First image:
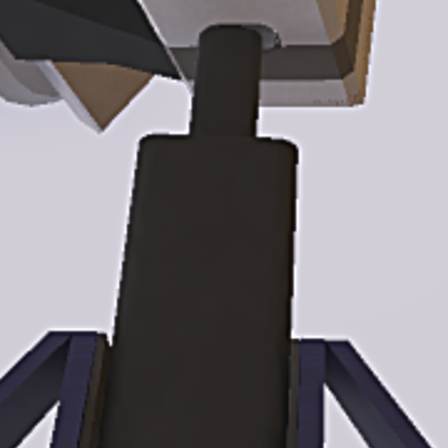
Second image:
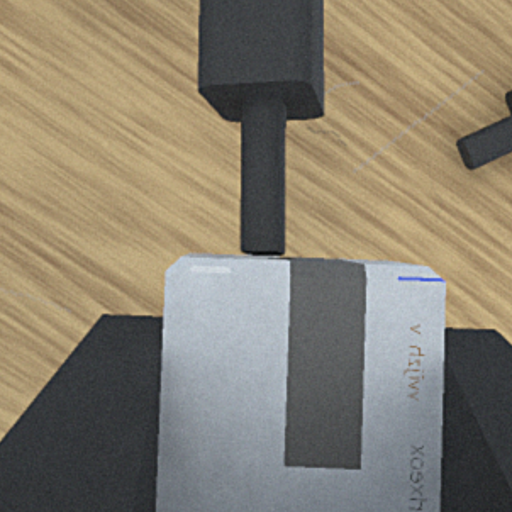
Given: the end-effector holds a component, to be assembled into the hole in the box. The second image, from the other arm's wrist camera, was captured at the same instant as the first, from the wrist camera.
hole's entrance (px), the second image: (269, 258)
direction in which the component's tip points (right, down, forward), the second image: [-0.01, 0.99, -0.15]
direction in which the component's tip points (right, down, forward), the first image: [0.02, -0.84, 0.54]
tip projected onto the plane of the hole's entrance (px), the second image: (263, 258)
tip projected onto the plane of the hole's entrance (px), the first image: (231, 34)
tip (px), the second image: (263, 253)
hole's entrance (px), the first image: (242, 38)
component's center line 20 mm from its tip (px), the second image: (264, 32)
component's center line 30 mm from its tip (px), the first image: (204, 356)
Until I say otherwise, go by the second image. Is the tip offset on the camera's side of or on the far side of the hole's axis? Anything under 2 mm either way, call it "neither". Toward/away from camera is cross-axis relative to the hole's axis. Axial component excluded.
neither
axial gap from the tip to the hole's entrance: 0.4 mm
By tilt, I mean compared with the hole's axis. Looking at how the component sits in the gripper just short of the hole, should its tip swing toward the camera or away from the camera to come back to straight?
Its tip should swing 6° away from the camera.
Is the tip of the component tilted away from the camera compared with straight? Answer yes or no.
no
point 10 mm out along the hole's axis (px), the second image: (273, 144)
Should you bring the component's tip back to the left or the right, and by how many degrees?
The left, 2°
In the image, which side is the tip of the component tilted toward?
Right
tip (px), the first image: (231, 38)
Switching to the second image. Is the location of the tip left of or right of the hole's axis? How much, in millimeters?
left, 0.6 mm
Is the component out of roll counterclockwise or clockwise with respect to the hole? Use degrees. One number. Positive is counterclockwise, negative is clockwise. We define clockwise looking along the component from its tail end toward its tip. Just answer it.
-13
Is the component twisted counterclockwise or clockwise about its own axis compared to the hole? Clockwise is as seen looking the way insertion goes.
clockwise
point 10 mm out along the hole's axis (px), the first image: (224, 133)
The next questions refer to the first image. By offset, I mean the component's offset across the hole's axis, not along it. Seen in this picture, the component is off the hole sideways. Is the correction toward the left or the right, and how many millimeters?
Toward the right, 1.0 mm
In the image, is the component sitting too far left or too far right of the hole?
Left
